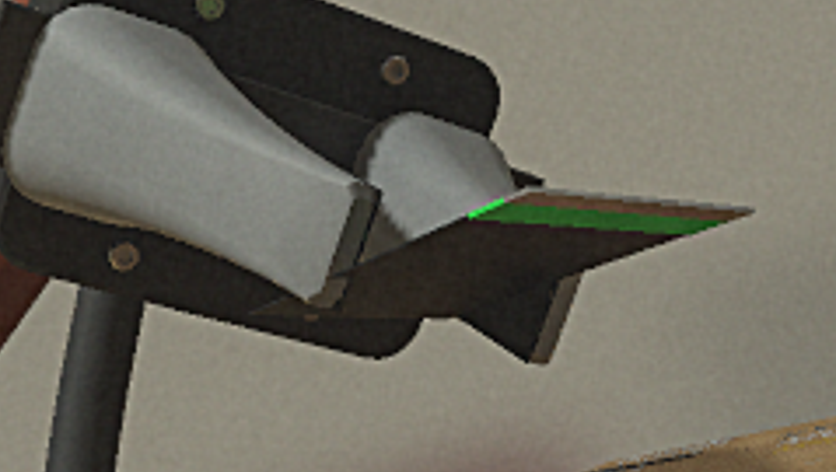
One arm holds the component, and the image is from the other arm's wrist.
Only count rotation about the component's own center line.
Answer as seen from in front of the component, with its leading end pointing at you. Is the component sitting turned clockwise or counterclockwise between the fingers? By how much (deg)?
counterclockwise, 13°

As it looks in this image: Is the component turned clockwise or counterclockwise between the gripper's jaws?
counterclockwise

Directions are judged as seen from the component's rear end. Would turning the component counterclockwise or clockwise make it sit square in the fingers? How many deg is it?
counterclockwise, 13°

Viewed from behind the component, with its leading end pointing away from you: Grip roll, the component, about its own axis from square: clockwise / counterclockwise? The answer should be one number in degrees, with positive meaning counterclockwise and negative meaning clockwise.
-13
